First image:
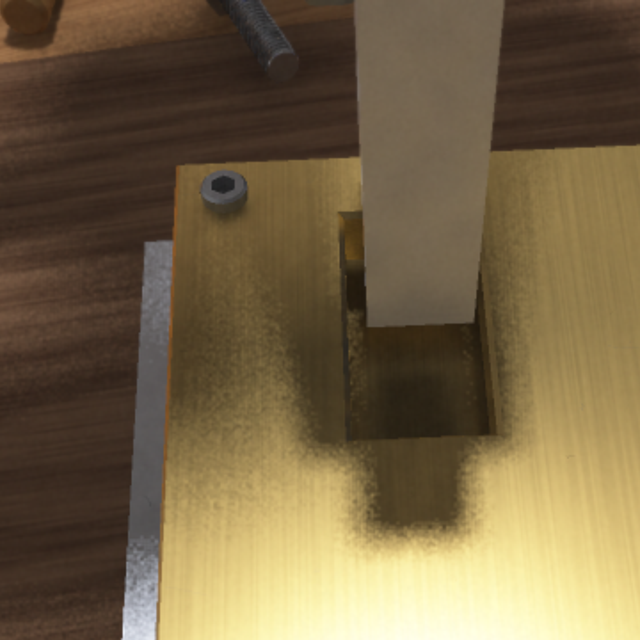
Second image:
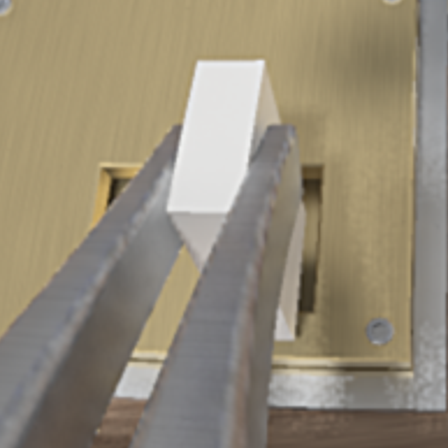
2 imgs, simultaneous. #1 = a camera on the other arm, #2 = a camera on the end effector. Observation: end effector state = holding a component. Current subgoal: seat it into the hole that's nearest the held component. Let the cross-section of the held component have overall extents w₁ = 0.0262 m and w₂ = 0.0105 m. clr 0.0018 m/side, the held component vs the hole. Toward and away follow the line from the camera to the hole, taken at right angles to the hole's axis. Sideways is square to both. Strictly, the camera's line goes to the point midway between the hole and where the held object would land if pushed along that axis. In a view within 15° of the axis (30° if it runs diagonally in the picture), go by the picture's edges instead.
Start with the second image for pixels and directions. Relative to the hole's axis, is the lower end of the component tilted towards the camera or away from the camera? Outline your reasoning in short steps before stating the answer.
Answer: Lower end at (272, 274)
30 mm back along its center line: (239, 190)
If it were straight, that would be at (234, 218)
The difference has a component of 22.9 px away from the camera
At about 5.8 px/mm, that's 22.9 / 5.8 = 3.9 mm
Its top leans asin(3.9 / 30) = 7° that way, so its lower end points towards the camera
So: towards

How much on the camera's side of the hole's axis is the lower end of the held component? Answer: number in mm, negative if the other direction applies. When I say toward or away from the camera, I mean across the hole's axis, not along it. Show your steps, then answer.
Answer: The second image: lower end at (272, 274), hole at (281, 236)
The first image: lower end at (414, 214), hole at (416, 317)
Let g be the gap along the axis, d the offset away from the second image's camera, and s the offset to the right in the second image
s ≈ -5.3 mm
In the second image it looks -5.3 mm out along the axis: 0.37 g + 0.93 d + 0.04 s = -5.3
In the first image it looks 10.2 mm out along the axis: 0.68 g - 0.58 d - 0.45 s = 10.2
Solving: g = 5.1 mm, d = -7.5 mm
So: 7.5

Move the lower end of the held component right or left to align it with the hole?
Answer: right

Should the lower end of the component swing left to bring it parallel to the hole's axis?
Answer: no
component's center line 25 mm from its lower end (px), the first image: (418, 23)
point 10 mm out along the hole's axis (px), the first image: (417, 243)
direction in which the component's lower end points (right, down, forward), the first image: [0.02, 0.32, 0.95]
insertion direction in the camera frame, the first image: [0.03, 0.47, 0.88]
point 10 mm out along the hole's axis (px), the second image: (271, 218)
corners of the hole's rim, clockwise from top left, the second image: (252, 166), (321, 166), (313, 311), (240, 309)
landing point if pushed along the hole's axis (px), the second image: (277, 282)
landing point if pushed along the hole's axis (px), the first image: (413, 251)
